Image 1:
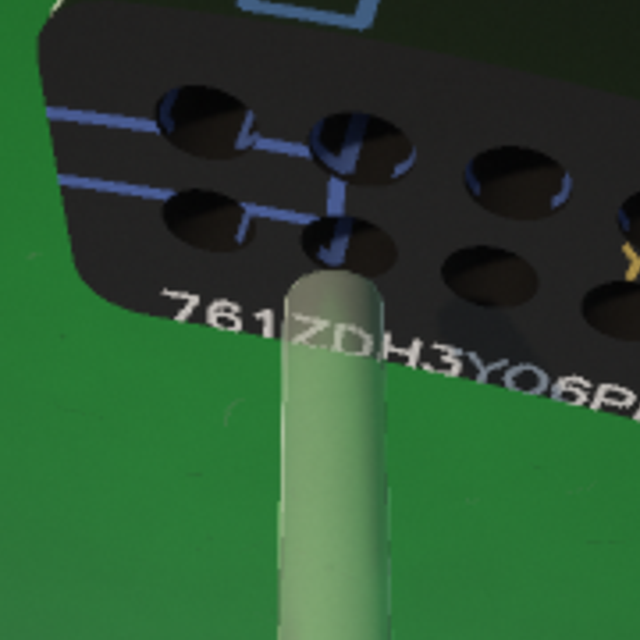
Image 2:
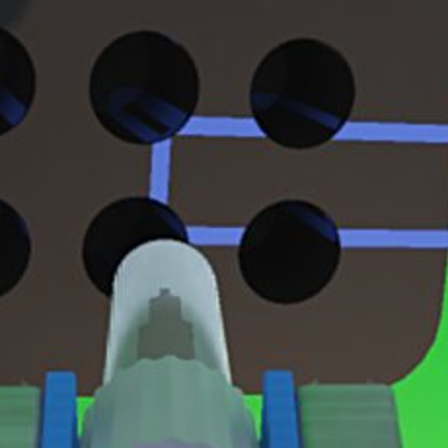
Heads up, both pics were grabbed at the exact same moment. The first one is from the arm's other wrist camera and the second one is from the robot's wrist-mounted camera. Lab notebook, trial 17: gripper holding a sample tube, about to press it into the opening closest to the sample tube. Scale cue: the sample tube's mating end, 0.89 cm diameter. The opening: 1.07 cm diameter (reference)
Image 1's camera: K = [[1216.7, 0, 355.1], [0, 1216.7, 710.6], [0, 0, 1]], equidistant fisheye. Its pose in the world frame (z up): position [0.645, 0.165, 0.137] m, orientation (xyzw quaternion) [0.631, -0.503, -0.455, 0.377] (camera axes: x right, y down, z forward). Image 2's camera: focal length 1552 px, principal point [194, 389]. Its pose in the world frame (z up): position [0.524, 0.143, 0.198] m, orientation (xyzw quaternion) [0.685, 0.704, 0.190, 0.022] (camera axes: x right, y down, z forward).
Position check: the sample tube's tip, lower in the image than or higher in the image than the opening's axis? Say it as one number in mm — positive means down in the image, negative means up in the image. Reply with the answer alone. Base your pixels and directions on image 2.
-0.7
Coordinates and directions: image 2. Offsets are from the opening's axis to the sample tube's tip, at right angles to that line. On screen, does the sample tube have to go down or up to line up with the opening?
Down
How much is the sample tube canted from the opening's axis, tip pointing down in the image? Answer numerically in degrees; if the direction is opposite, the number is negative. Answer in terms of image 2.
0
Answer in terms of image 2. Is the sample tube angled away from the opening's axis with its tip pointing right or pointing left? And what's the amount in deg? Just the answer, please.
12° right
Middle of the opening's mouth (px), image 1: [360, 150]
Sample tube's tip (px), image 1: [333, 297]
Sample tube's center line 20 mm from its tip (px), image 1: [334, 489]
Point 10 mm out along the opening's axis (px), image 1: [340, 224]
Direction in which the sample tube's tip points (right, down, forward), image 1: [-0.01, -0.95, 0.31]
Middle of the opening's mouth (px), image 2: [136, 250]
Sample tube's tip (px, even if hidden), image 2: [164, 288]
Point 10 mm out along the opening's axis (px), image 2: [157, 274]
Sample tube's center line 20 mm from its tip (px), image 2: [166, 356]
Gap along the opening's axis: 18.1 mm
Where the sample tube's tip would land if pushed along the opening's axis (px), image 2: [125, 244]
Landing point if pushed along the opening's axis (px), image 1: [371, 157]
